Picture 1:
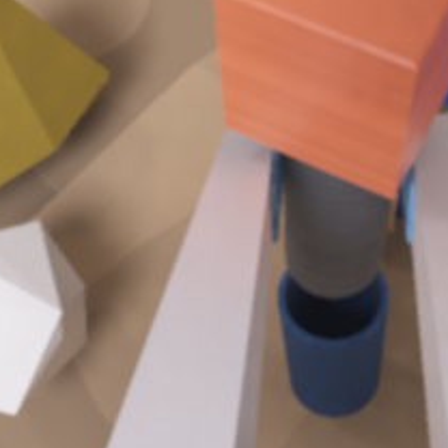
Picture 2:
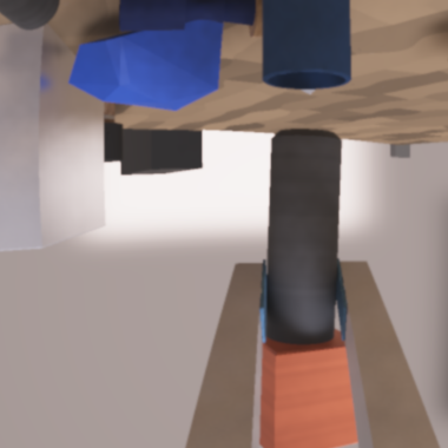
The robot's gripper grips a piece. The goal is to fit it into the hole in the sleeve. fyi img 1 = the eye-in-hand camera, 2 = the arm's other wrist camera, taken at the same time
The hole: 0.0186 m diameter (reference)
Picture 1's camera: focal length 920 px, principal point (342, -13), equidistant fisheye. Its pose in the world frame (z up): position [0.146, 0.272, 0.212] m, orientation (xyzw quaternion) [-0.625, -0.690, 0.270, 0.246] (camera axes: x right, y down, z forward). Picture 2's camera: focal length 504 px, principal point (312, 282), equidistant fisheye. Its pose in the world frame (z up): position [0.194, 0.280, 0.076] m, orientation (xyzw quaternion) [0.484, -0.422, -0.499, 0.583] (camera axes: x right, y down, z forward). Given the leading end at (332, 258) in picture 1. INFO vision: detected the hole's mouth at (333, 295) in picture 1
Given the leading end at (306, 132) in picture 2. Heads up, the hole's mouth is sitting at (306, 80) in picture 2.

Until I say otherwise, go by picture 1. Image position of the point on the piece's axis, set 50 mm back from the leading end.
(347, 97)
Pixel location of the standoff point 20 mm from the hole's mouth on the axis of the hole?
(332, 248)
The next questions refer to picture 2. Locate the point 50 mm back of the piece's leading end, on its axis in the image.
(299, 334)
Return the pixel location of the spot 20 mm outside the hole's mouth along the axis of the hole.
(307, 162)
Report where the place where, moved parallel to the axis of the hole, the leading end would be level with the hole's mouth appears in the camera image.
(306, 82)
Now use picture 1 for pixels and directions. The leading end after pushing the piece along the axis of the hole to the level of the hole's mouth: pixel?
(333, 286)
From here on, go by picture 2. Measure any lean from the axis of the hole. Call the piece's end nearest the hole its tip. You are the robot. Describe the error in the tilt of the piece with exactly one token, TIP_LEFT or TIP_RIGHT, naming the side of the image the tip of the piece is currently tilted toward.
TIP_RIGHT
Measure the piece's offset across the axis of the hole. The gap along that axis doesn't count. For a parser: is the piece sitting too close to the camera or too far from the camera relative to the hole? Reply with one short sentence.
It is too far from the camera.
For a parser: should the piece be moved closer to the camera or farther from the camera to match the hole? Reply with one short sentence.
It should be moved closer to the camera.
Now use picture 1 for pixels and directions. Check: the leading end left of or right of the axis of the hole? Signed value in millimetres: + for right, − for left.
0.1
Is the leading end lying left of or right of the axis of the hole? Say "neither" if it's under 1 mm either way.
neither
